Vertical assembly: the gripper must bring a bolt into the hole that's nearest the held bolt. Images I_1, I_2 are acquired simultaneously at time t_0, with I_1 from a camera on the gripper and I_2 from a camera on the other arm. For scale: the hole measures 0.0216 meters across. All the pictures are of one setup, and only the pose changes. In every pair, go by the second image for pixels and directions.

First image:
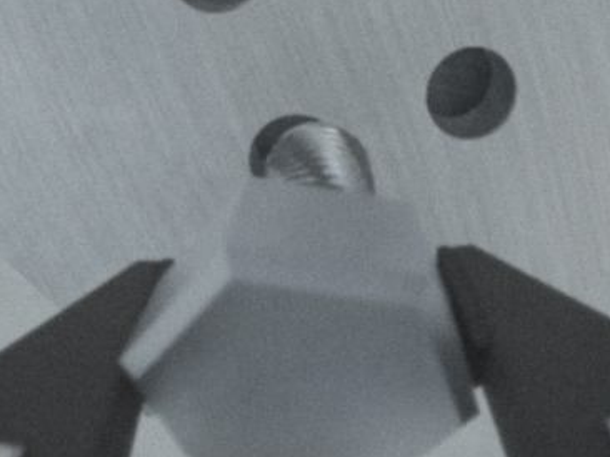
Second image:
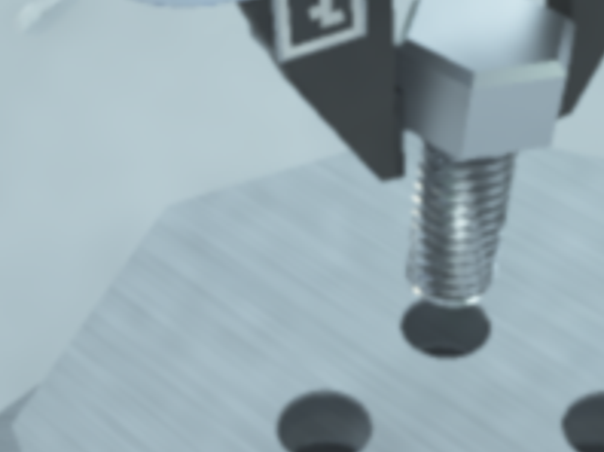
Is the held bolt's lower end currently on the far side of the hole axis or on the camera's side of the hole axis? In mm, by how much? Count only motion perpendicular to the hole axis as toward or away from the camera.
Camera's side, 7.5 mm
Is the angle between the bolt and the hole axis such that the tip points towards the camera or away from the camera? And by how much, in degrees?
Towards, 2.3°

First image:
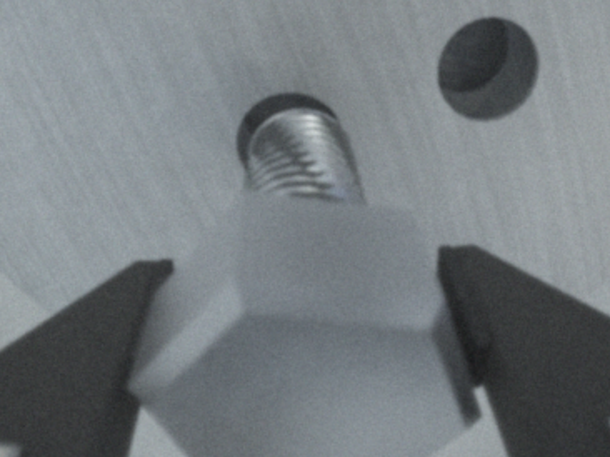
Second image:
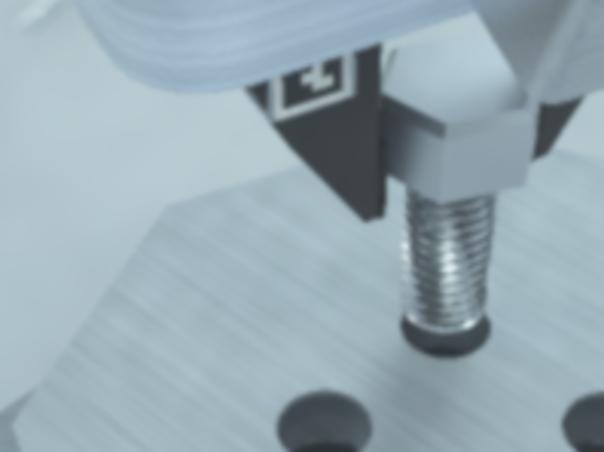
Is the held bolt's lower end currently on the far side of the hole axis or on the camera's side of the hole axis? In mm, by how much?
Camera's side, 2.2 mm
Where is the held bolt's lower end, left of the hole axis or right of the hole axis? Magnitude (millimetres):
Left, 0.8 mm
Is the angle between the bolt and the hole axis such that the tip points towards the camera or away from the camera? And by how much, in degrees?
Towards, 0.2°

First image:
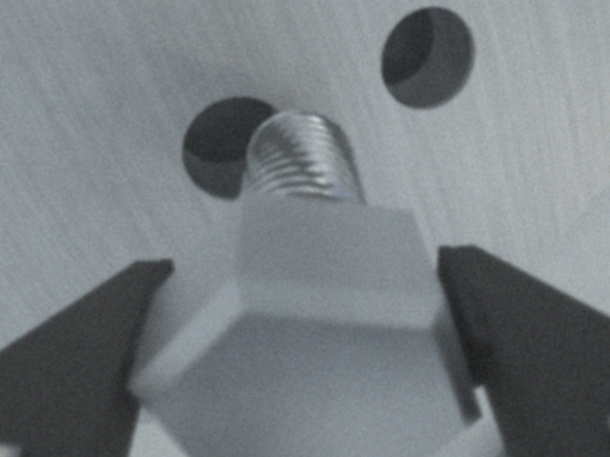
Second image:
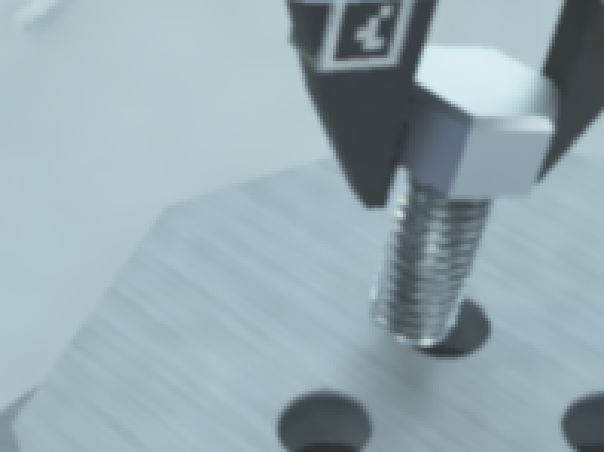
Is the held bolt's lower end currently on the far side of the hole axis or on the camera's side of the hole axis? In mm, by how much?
Camera's side, 5.6 mm
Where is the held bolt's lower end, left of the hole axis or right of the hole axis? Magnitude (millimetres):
Left, 8.6 mm
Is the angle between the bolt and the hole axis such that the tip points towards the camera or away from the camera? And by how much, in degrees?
Towards, 8.3°
